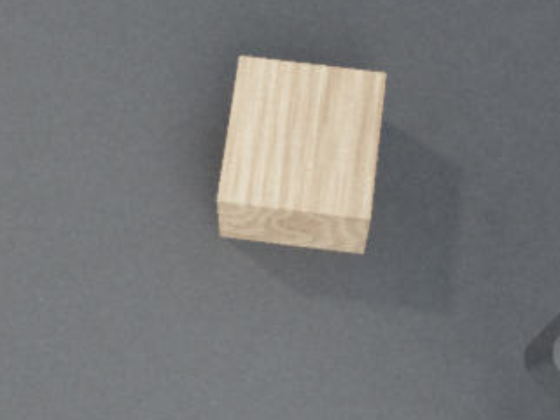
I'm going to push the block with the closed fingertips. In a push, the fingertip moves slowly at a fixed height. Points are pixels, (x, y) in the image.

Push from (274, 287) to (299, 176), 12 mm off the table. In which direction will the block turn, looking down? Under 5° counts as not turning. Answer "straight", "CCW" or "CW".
straight
